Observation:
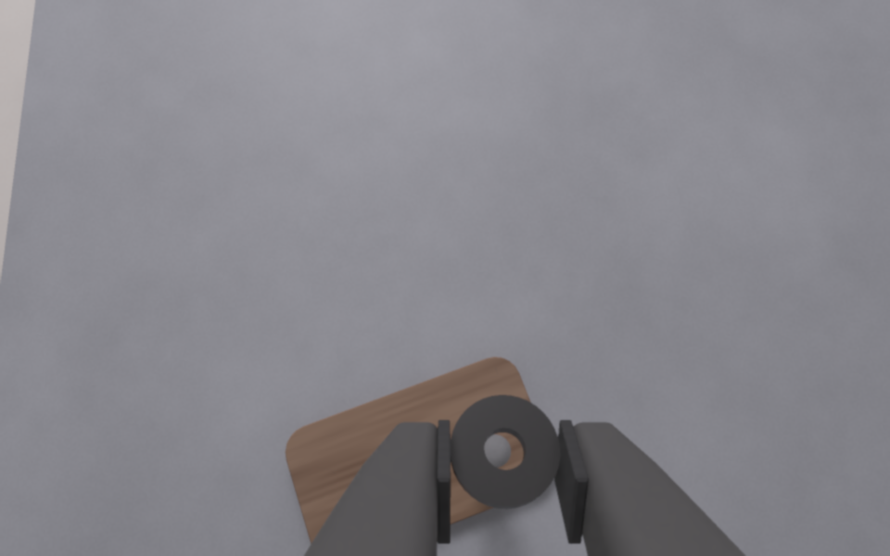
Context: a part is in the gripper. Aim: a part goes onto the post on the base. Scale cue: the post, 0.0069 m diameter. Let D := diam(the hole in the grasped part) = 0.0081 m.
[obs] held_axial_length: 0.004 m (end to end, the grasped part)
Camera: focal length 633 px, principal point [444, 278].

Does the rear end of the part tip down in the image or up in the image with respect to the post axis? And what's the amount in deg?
up, 12°
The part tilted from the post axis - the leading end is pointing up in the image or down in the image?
down
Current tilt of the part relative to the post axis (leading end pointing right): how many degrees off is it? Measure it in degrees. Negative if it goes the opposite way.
0
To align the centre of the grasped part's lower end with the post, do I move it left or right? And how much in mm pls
left, 0.9 mm
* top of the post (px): [495, 451]
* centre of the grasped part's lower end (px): [503, 452]
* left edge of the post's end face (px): [479, 451]
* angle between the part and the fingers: 51°
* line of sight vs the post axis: 5°
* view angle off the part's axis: 13°
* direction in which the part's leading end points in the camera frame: [-0.01, 0.45, 0.89]
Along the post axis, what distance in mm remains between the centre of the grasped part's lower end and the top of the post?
Unclear when looking along the axis: about 7 to 22 mm. A look from the side would help.
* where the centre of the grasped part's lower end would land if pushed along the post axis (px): [499, 452]
